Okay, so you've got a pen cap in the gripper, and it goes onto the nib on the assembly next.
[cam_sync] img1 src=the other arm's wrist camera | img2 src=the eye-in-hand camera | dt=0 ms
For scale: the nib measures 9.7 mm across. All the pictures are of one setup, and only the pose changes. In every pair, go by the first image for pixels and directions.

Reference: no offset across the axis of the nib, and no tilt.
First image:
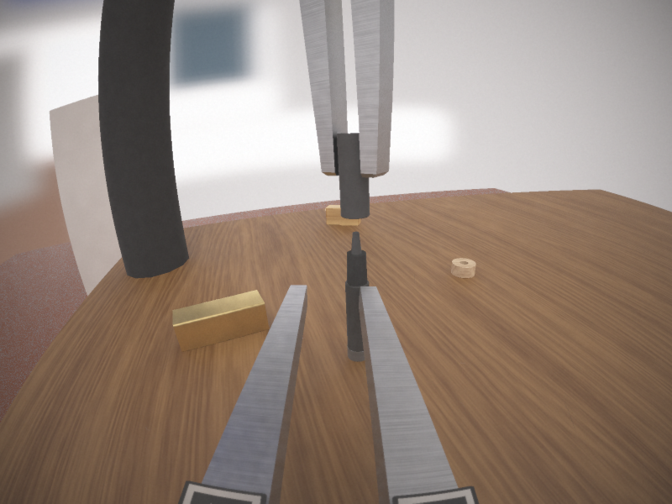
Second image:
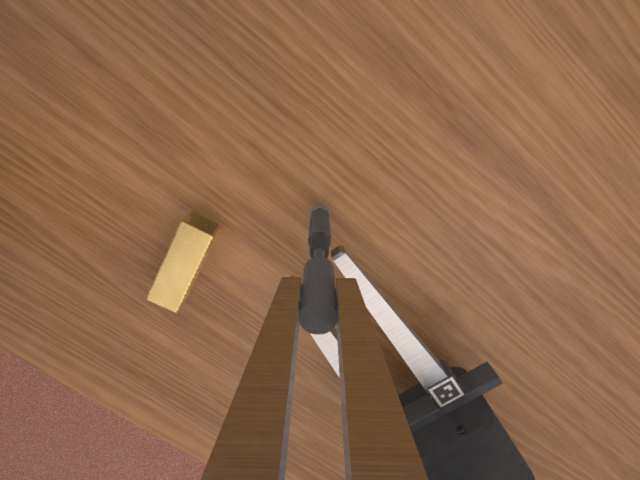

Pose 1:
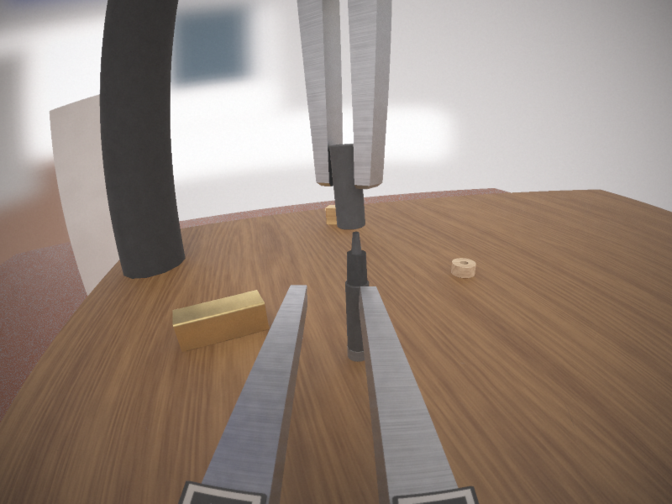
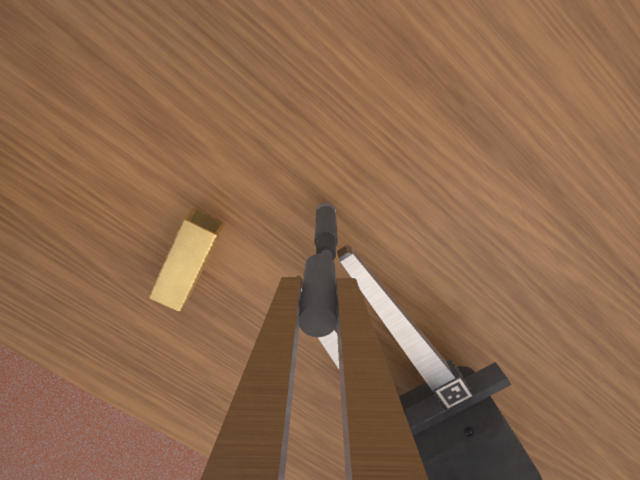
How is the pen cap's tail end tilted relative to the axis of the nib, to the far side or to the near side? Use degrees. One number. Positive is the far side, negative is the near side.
-2

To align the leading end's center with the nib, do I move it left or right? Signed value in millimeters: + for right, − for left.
1.9

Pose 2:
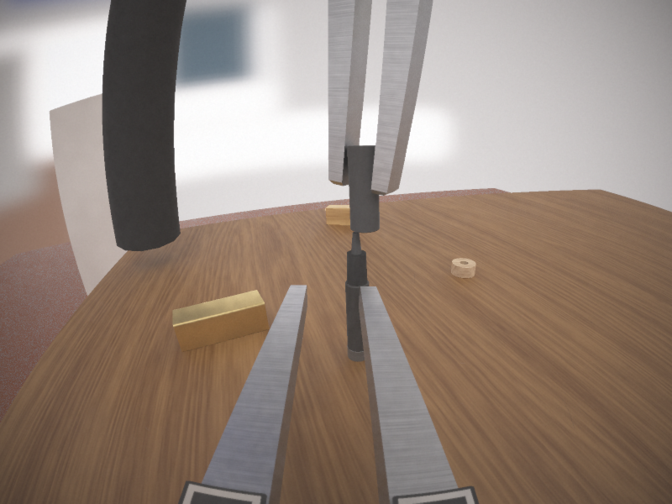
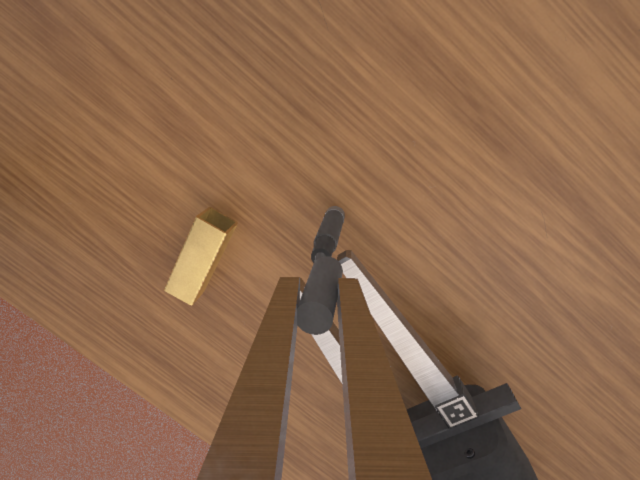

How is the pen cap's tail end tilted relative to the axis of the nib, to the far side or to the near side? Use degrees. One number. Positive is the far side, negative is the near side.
0

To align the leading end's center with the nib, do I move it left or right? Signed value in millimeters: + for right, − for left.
-4.0
